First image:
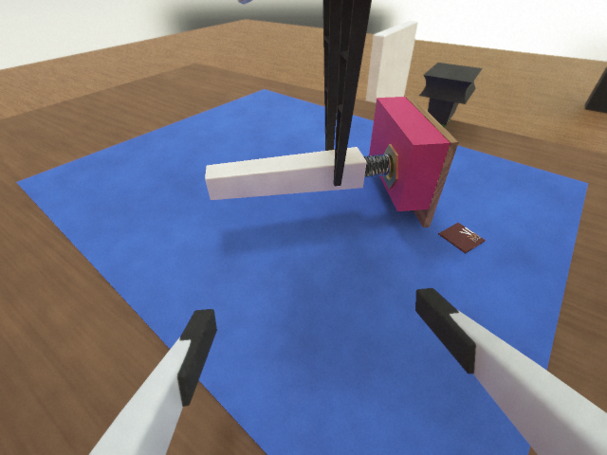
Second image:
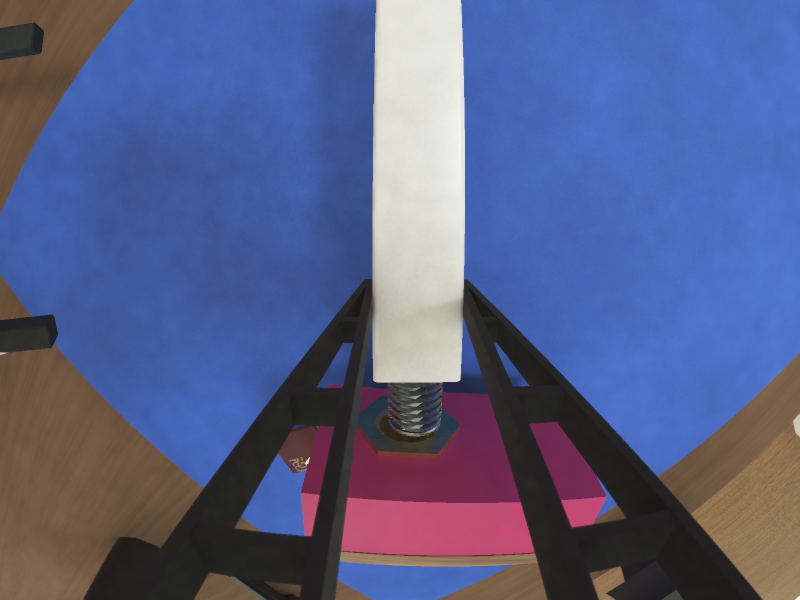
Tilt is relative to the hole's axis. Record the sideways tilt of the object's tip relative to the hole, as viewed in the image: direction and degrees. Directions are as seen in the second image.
Right, 4°
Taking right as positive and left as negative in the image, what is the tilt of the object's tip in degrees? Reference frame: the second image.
4°
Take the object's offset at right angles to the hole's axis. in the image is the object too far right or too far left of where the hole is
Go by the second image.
too far right
